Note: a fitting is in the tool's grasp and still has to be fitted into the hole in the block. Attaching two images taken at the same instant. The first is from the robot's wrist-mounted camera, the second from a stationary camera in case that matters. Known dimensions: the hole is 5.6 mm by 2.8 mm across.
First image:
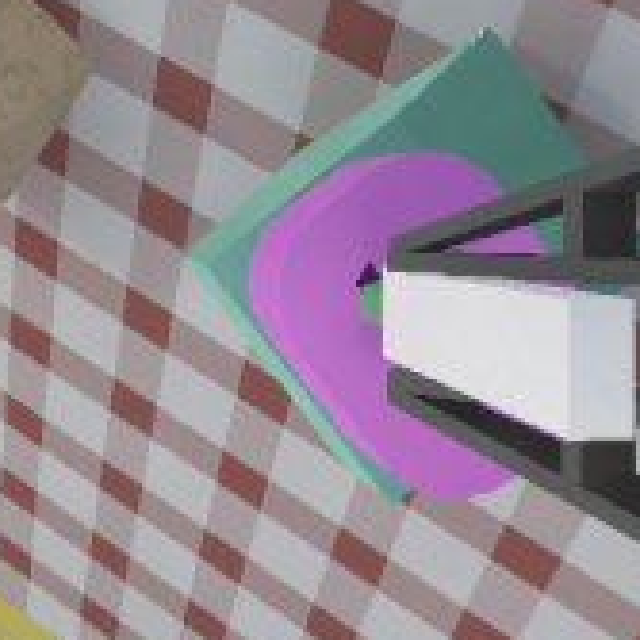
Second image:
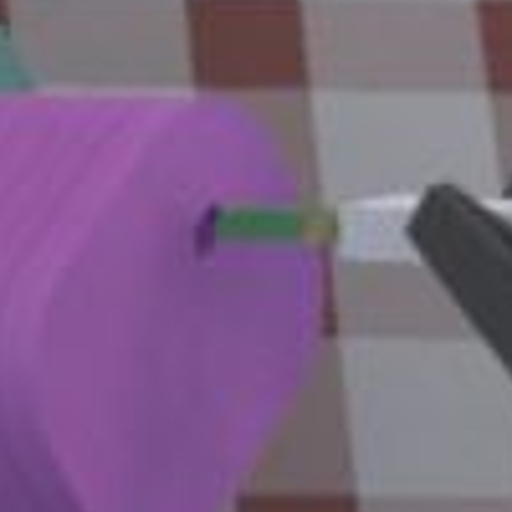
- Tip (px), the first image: (372, 302)
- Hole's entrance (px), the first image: (375, 289)
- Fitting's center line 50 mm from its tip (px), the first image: (532, 349)
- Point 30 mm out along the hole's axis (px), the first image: (454, 309)
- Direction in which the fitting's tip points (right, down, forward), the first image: [-0.13, -0.01, 0.99]
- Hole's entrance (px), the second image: (210, 231)
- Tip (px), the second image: (231, 221)
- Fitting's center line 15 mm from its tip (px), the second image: (387, 227)
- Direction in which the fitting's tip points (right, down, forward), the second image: [-0.74, 0.00, 0.67]
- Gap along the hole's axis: 2.9 mm
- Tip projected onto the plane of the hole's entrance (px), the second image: (201, 220)
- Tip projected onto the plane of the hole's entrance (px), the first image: (366, 300)

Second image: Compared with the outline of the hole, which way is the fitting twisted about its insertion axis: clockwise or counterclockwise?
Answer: It's twisted clockwise.

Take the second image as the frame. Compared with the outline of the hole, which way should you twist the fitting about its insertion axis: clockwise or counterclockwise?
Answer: Twist it counterclockwise.

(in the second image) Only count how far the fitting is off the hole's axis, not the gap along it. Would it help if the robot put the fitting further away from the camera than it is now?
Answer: Yes

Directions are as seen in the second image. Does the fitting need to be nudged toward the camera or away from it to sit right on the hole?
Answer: Away from it

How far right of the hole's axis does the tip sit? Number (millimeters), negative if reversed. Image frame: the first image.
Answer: -1.0

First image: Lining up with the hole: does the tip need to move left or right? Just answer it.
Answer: Right
